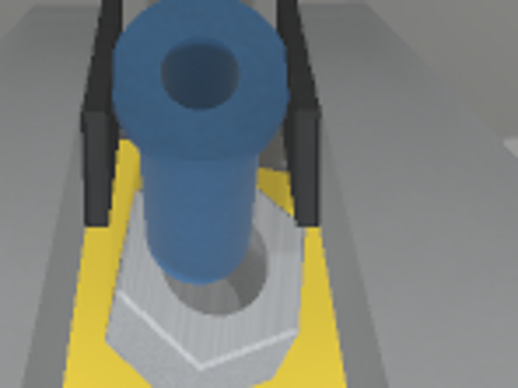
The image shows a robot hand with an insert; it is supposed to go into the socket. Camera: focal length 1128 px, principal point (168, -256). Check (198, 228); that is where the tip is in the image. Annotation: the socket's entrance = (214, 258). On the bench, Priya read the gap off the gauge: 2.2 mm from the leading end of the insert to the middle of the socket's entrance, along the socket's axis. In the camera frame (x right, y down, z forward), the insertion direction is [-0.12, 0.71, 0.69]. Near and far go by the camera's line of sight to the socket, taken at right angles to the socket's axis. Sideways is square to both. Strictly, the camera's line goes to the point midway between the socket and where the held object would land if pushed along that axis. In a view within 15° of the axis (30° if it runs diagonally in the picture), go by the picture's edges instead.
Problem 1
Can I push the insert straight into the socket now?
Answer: No. Tilt the insert's tail end 6° right and 5° away from the camera, pivoting on its tip. Move the insert 2.2 mm right and 0.9 mm toward the camera. Then slide it straight in.
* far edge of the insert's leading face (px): (215, 179)
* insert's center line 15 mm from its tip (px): (199, 159)
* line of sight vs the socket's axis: 23°
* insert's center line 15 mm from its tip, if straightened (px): (223, 152)
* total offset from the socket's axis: 2.4 mm
